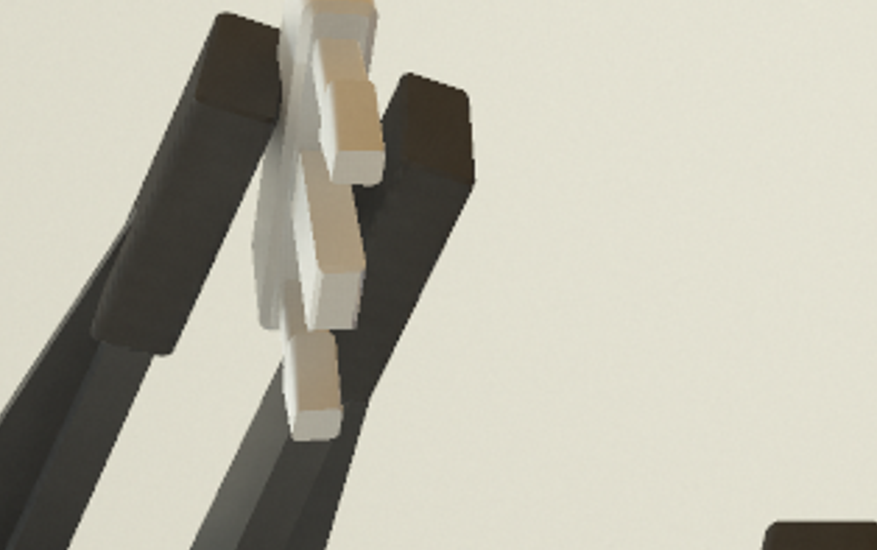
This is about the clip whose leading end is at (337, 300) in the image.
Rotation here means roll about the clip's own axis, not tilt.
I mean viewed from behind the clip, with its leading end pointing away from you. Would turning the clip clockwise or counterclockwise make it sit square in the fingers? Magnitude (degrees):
Counterclockwise, 14°
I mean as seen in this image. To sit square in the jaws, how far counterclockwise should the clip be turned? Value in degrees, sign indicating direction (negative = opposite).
-14
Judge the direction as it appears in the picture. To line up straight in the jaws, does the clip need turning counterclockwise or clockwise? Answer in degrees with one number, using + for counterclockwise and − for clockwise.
-14
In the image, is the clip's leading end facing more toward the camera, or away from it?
Toward
